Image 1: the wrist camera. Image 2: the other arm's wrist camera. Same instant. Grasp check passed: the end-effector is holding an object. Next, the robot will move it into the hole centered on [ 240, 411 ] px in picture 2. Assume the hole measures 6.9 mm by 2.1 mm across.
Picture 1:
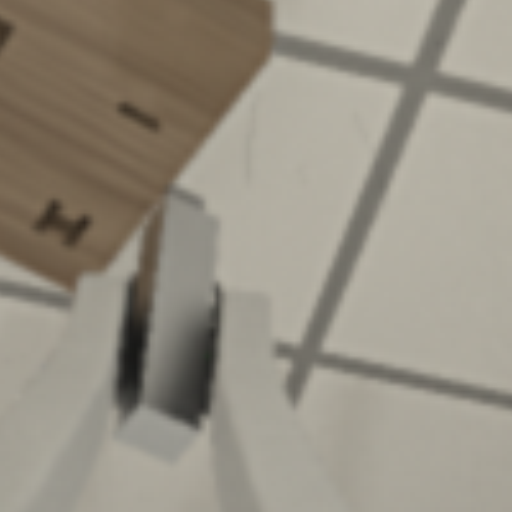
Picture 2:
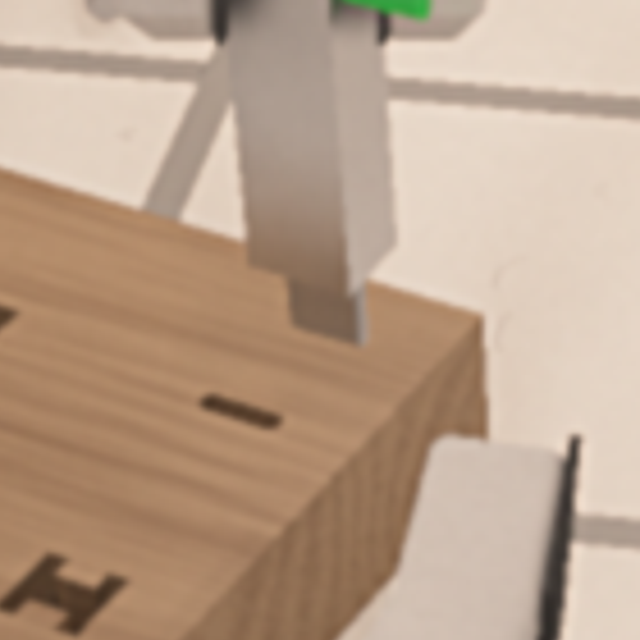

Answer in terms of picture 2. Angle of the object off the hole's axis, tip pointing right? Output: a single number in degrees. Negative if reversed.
0
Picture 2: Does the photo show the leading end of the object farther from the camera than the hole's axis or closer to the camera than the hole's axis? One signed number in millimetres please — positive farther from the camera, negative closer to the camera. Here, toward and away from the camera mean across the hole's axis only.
-5.5
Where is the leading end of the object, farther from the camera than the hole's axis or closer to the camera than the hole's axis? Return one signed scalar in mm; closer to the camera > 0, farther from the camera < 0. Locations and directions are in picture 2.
+5.5
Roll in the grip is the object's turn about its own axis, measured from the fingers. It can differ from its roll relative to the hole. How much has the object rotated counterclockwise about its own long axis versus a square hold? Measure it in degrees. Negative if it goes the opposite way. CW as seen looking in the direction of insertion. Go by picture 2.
-25
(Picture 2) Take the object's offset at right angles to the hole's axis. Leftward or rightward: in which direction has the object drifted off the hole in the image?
Rightward
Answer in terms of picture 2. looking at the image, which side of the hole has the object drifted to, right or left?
right
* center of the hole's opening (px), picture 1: x=139, y=117
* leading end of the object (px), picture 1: x=184, y=193
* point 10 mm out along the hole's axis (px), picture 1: x=133, y=158
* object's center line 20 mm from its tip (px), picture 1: x=174, y=286
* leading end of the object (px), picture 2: x=329, y=332
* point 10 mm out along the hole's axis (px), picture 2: x=229, y=300
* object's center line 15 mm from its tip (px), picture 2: x=314, y=153
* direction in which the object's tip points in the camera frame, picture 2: [0.00, 0.75, 0.66]
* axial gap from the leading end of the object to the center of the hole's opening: 10.4 mm
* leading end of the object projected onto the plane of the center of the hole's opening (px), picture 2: x=338, y=450
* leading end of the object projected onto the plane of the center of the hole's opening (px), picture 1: x=189, y=149
